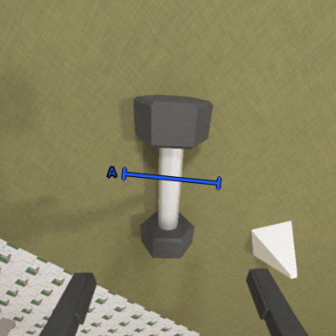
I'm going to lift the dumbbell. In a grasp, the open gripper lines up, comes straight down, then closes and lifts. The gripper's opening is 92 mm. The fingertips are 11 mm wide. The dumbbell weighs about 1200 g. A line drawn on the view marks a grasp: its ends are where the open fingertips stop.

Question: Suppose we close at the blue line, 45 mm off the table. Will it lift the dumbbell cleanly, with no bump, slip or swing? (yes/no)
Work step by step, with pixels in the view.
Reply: Open fingertips: (124, 173) and (218, 183)
Way in: clear.
Between the pads: nothing. They close 4 mm short of it.
Answer: no
